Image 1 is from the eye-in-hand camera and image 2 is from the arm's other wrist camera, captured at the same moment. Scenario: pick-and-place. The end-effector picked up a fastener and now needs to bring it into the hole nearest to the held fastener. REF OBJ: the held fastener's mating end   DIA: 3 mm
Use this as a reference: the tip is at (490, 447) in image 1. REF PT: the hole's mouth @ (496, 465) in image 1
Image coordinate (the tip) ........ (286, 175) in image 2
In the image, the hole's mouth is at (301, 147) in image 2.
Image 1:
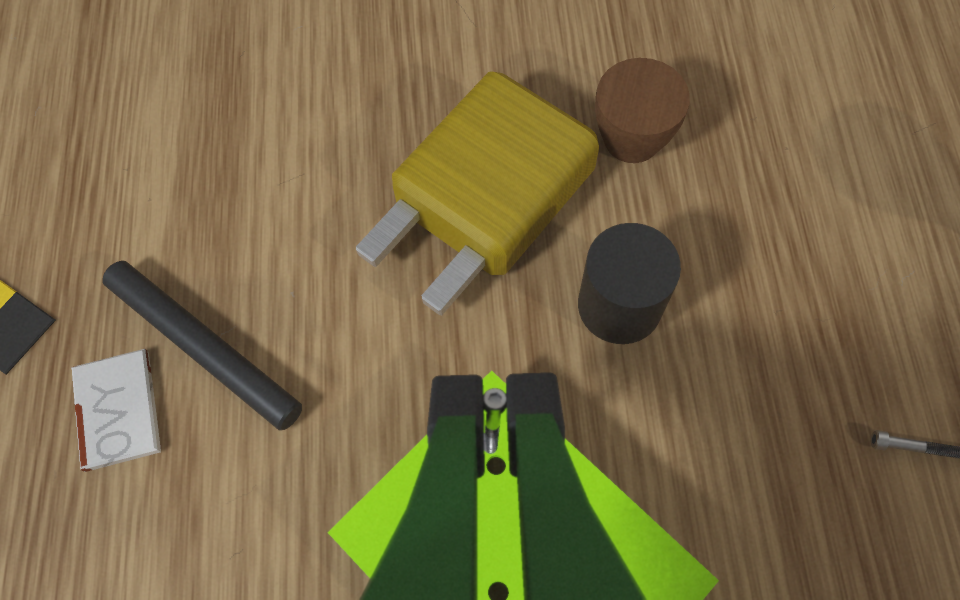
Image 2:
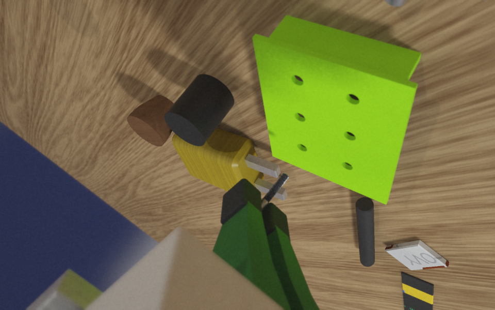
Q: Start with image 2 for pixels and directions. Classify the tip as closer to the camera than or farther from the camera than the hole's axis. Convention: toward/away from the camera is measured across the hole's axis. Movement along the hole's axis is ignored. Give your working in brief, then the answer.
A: Tip at (286, 175), hole at (301, 147)
Gap along the axis ≈ 13.2 mm
Pushed straight in, it lands at (302, 149)
Its miss has a component of 1.7 px farther from the camera
Scale that way ≈ 1.23 px/mm
Offset = 1.7 / 1.23 = 1.4 mm
=> farther

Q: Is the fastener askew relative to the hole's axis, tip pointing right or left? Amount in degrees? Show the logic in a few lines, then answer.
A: Tip at (286, 175)
10 mm back along its center line: (270, 194)
If it were straight, that would be at (273, 195)
The difference has a component of 2.9 px left
At about 2.65 px/mm, that's 2.9 / 2.65 = 1.1 mm
Its rear end leans asin(1.1 / 10) = 6° that way, so its tip points right
=> 6 degrees right

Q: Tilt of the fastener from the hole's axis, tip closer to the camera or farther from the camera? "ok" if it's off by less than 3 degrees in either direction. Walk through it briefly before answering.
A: If it were straight, the fastener would be seen about 65° from end-on
It's seen about 72° from end-on
Its rear end leans 72 - 65 = 7° farther from the camera, so its tip points closer to the camera
=> closer
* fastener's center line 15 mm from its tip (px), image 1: (493, 419)
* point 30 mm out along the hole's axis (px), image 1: (495, 433)
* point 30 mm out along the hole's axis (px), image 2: (263, 207)
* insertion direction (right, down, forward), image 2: [0.52, -0.75, 0.42]
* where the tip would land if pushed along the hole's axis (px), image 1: (491, 460)
